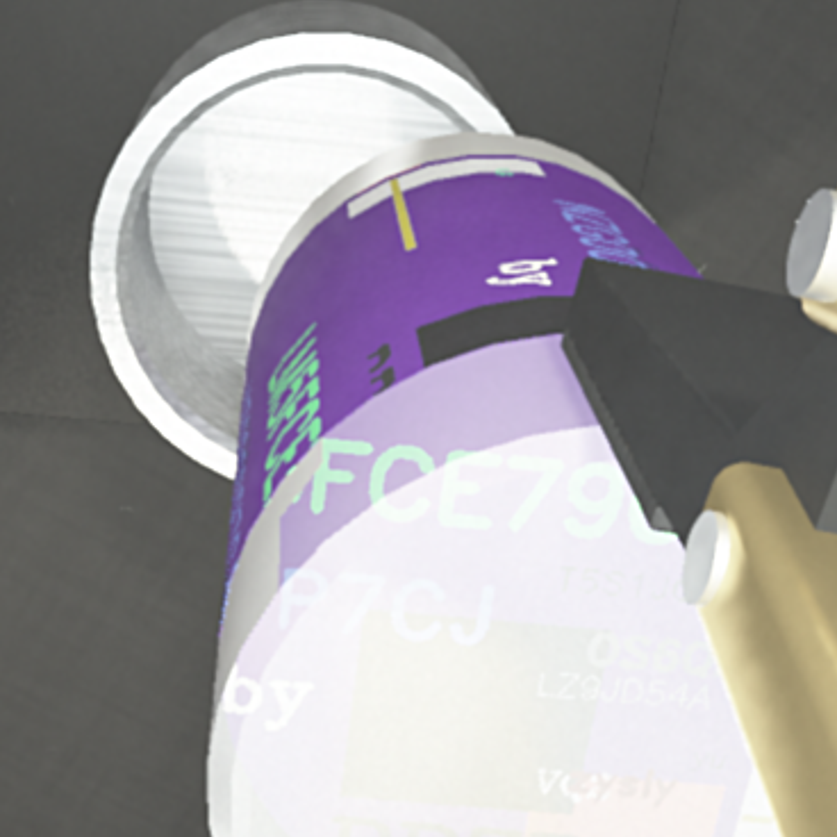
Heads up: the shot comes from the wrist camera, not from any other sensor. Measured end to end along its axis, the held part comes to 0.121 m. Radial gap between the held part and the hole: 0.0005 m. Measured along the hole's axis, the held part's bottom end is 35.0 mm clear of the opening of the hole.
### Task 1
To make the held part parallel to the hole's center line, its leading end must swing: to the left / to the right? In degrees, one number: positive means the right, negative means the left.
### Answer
0

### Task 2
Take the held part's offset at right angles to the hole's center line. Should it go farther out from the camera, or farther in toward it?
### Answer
Farther in toward the camera, 5.8 mm.

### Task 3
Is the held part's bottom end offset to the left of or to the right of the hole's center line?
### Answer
Right

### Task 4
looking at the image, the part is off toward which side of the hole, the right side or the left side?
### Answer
the right side
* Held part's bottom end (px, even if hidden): [464, 354]
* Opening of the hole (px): [322, 280]
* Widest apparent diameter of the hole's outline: 391 px
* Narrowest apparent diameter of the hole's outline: 385 px
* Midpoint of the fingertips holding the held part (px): [577, 707]
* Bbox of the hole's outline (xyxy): [127, 75, 517, 463]
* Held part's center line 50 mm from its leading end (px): [503, 480]
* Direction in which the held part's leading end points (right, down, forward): [0.00, -0.48, 0.88]
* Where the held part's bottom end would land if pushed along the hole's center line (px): [444, 290]
